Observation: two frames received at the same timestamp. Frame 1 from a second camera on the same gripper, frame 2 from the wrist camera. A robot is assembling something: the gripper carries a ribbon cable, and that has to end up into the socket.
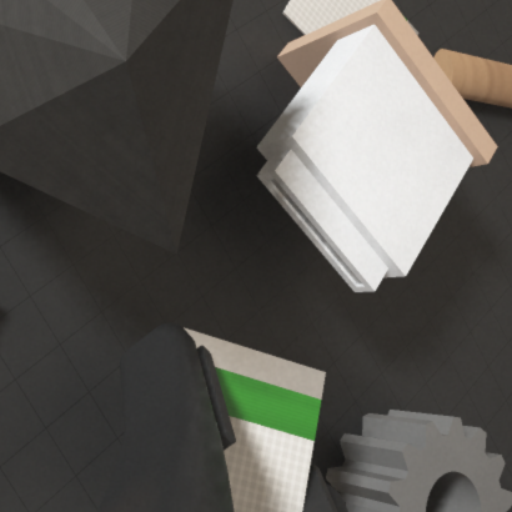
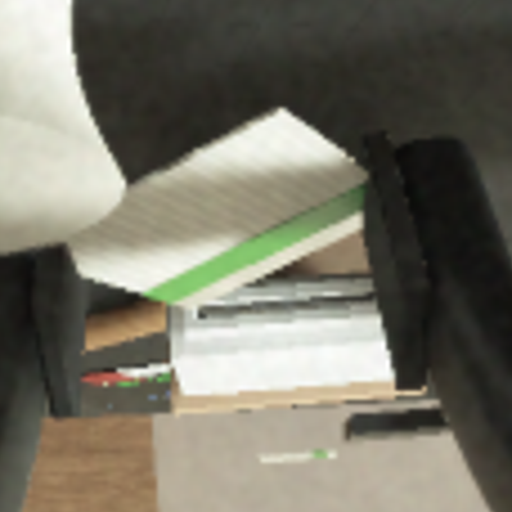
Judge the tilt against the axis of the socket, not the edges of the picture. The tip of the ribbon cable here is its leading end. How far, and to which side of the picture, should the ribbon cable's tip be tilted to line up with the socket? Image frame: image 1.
21° to the right
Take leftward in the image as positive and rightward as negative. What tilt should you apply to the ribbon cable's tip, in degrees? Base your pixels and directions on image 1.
-21°
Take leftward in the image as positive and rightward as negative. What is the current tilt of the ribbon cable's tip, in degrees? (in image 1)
21°
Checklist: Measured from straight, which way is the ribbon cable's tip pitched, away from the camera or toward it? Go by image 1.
The tip is pitched 12° toward the camera.
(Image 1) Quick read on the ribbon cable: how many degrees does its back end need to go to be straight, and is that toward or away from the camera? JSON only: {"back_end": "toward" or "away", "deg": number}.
{"back_end": "toward", "deg": 12}
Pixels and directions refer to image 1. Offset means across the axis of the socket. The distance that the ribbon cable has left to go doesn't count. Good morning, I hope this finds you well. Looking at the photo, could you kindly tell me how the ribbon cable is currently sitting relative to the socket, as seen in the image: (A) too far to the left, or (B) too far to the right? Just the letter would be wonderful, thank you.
B
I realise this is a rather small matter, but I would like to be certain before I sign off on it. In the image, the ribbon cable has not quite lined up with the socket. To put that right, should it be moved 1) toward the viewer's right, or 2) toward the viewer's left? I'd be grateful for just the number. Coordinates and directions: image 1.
2
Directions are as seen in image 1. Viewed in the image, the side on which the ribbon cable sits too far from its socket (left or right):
Right
